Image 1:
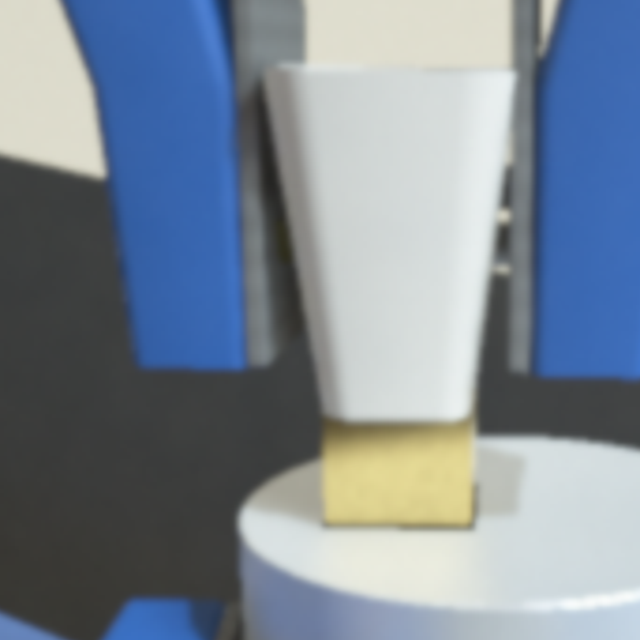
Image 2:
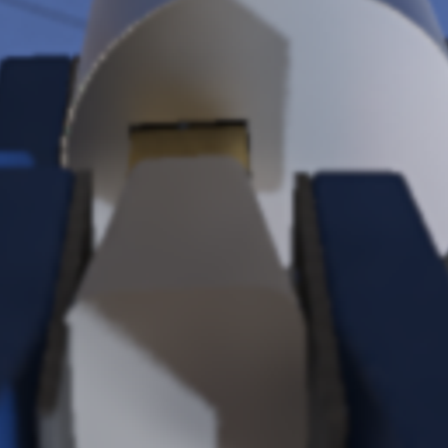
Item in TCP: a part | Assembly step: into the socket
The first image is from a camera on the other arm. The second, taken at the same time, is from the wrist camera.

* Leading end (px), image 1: (403, 503)
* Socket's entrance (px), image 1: (403, 505)
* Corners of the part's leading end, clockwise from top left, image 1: (345, 482), (470, 483), (467, 526), (329, 524)
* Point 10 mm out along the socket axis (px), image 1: (402, 386)
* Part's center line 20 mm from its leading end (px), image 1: (401, 261)
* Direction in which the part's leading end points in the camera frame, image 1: [-0.01, 0.97, 0.25]
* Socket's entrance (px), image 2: (191, 173)
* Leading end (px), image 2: (191, 175)
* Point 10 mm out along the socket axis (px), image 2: (190, 229)
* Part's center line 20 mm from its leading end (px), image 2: (190, 298)
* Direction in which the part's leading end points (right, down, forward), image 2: [0.01, -0.40, 0.92]
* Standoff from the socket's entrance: 0.2 mm
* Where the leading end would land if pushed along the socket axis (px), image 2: (191, 174)
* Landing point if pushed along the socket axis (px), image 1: (403, 505)
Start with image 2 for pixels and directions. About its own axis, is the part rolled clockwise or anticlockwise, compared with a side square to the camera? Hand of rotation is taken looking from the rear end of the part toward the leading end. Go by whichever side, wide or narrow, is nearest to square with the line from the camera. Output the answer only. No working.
Anticlockwise
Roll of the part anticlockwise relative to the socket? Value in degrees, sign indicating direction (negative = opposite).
0
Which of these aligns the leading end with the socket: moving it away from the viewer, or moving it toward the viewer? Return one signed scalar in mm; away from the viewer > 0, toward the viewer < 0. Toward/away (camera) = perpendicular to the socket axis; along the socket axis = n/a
-0.1
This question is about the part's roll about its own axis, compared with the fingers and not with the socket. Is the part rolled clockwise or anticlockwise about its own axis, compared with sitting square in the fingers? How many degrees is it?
Anticlockwise, 4 degrees
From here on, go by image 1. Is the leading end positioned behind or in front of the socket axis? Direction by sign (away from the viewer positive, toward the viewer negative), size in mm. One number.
-0.1
